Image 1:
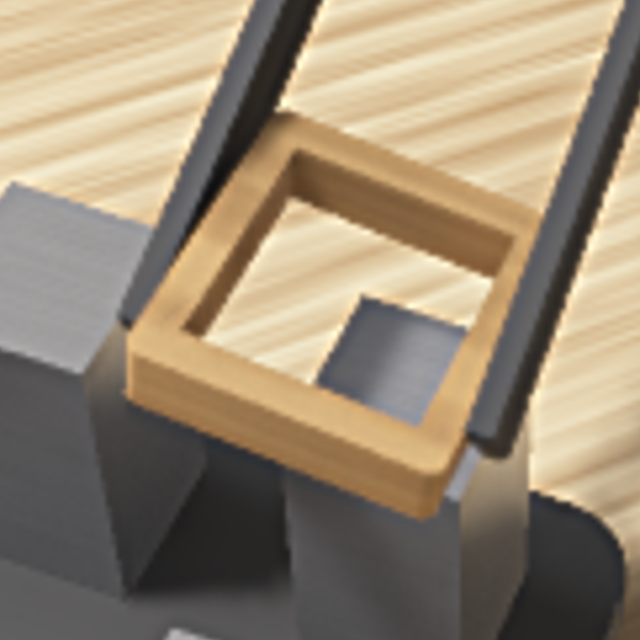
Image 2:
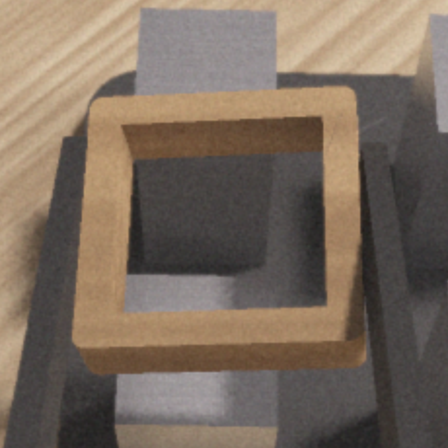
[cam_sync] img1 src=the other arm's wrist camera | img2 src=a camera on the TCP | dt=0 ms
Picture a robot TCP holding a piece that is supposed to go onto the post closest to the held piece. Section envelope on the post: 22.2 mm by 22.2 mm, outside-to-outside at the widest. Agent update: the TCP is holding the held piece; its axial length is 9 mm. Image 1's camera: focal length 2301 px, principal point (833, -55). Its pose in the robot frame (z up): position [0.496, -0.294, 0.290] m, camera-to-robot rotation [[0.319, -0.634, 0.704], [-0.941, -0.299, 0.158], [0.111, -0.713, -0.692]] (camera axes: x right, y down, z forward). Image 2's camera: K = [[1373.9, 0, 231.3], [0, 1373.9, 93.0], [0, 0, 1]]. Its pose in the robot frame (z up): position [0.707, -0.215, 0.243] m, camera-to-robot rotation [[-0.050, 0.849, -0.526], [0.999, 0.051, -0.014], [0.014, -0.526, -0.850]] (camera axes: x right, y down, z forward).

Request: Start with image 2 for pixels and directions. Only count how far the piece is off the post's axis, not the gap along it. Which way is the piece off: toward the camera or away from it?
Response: Away from the camera, 7.0 mm.

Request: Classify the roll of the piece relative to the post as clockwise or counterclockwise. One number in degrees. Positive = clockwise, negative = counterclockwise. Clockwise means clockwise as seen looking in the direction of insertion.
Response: 0

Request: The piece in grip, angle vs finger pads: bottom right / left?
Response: right

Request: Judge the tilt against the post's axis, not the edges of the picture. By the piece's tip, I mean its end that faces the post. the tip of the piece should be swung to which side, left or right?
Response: left

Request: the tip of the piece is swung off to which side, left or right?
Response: right

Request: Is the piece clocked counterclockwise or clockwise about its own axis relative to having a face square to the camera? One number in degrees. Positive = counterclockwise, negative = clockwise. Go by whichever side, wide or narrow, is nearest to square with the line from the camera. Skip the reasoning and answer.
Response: -14

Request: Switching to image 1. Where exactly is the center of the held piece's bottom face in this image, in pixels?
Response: (347, 331)

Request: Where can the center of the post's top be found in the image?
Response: (409, 393)

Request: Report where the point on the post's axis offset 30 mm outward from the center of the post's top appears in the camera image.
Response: (404, 231)

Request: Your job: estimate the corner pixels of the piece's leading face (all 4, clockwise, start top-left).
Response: (273, 157), (556, 271), (430, 525), (119, 398)

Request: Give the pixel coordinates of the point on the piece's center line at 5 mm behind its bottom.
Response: (351, 305)

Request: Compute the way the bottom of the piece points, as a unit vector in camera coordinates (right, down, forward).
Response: [-0.23, 0.67, 0.70]

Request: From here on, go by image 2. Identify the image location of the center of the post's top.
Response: (198, 348)

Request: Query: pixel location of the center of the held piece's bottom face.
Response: (227, 243)

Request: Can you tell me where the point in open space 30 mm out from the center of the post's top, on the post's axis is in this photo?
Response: (196, 257)

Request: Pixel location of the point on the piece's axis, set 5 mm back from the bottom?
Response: (223, 226)

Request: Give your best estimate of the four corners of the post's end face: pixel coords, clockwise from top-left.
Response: (123, 274), (277, 277), (277, 427), (114, 424)

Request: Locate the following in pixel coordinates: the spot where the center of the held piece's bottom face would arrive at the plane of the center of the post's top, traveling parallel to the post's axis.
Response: (225, 302)

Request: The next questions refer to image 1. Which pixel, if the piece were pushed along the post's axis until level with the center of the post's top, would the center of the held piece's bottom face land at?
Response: (353, 432)
